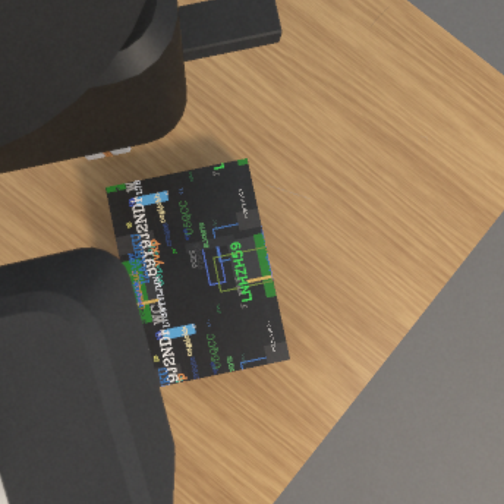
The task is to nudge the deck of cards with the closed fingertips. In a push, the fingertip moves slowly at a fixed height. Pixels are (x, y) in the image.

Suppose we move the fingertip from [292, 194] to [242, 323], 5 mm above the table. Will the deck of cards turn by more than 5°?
Yes.
